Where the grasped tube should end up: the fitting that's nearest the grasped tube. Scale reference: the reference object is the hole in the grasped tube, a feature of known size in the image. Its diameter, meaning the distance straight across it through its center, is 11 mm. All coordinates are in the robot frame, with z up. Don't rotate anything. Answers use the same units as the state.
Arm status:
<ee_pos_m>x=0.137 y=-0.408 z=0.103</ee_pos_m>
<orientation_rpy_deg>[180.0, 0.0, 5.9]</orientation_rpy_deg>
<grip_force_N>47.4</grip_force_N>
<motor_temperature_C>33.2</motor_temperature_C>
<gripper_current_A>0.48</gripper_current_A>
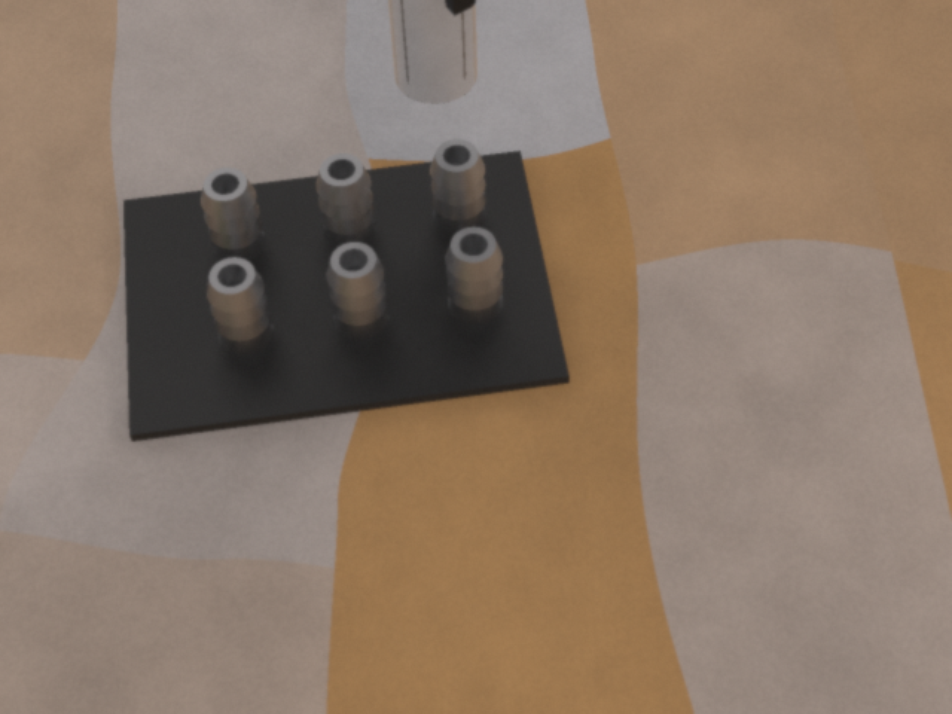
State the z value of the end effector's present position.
0.103
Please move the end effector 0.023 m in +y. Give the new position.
x=0.137 y=-0.385 z=0.103
